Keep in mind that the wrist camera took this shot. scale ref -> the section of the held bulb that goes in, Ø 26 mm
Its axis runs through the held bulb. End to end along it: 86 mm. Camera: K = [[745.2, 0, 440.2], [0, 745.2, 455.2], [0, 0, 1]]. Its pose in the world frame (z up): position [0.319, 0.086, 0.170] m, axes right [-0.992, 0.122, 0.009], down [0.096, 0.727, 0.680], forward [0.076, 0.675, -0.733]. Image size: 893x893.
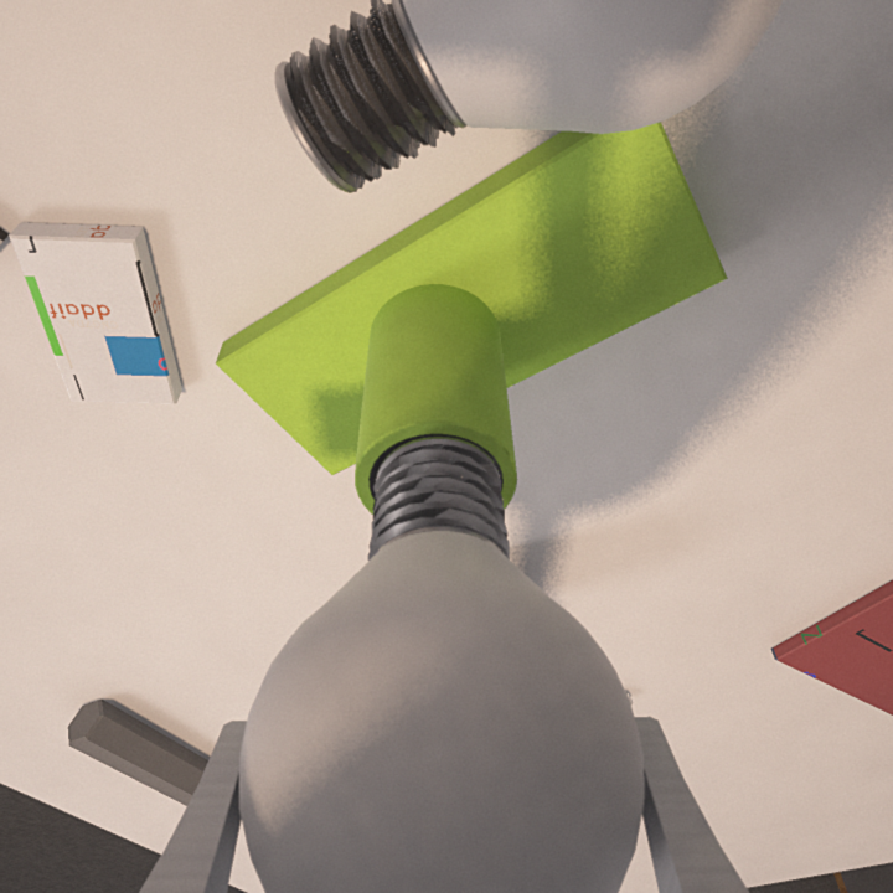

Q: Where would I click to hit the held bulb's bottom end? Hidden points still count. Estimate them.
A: (438, 482)
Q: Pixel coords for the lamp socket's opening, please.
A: (436, 484)
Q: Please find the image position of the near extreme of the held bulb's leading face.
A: (437, 437)
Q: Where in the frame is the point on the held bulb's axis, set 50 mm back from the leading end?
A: (440, 705)
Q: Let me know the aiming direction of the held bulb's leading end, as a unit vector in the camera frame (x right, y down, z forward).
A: [-0.01, -0.65, 0.76]
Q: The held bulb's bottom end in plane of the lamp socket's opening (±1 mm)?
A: Yes
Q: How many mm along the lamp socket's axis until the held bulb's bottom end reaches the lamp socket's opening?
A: 0.7 mm
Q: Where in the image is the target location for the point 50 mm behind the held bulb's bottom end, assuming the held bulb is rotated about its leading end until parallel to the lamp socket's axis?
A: (440, 713)
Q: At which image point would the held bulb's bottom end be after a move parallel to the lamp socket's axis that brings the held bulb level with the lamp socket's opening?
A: (438, 480)
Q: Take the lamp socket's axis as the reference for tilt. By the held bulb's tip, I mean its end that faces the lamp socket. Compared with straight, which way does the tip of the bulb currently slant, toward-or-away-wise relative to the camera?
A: Away from the camera
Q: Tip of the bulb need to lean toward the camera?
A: Yes
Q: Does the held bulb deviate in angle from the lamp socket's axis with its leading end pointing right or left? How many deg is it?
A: 0 degrees
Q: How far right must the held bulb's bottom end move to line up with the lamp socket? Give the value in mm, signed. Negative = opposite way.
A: -0.4
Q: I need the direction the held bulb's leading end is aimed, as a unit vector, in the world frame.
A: [0.01, 0.04, -1.00]
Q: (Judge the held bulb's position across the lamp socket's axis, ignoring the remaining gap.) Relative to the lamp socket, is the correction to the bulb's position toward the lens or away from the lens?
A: Away from the lens
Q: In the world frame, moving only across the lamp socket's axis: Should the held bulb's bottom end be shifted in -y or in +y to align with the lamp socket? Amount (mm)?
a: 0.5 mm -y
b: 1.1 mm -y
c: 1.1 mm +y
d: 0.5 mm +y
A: c
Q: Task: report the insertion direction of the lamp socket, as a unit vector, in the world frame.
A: [0.00, 0.00, -1.00]
